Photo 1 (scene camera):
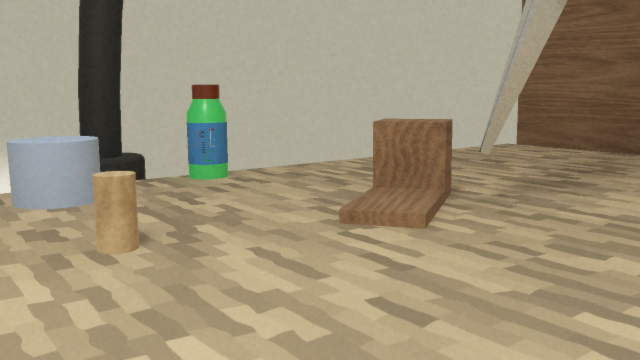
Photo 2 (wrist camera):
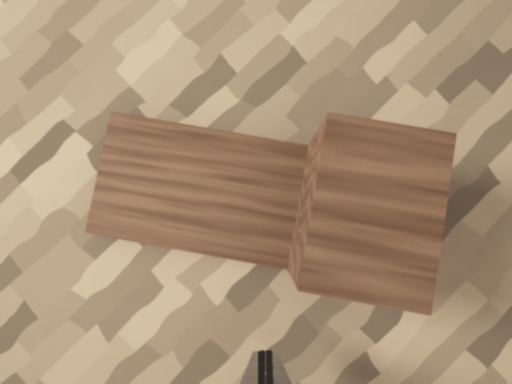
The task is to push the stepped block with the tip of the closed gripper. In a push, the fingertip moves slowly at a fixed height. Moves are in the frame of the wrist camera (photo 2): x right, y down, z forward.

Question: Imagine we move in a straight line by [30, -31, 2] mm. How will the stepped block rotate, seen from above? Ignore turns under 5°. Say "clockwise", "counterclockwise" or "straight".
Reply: counterclockwise

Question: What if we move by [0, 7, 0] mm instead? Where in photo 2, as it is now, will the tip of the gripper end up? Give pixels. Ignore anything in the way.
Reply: [265, 376]

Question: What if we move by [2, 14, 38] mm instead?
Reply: [268, 351]
